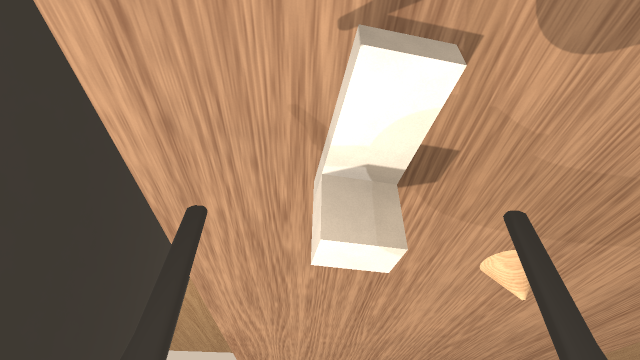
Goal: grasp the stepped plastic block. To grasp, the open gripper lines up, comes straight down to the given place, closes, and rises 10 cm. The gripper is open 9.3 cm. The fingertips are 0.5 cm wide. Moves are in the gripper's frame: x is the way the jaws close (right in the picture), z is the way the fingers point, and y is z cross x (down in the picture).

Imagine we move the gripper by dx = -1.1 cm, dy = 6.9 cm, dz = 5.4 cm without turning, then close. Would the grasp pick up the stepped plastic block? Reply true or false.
true

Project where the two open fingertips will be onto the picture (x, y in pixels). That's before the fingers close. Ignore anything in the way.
(241, 202) and (402, 204)

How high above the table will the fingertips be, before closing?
2.8 cm
